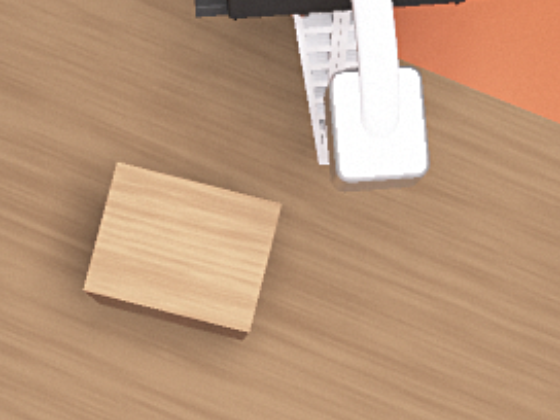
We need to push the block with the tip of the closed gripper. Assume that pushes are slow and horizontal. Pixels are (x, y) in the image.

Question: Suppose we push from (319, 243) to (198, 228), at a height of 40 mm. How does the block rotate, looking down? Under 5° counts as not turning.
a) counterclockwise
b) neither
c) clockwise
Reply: a
